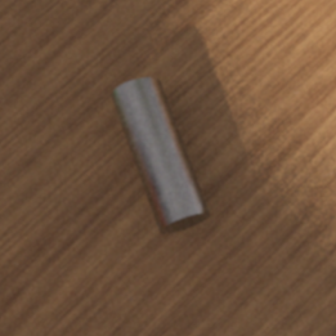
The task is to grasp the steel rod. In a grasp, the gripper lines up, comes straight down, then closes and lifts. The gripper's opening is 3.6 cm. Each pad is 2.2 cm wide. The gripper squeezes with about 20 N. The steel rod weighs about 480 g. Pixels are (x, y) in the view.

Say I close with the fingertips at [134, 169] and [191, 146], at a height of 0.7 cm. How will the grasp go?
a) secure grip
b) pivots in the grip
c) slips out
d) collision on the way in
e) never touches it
a
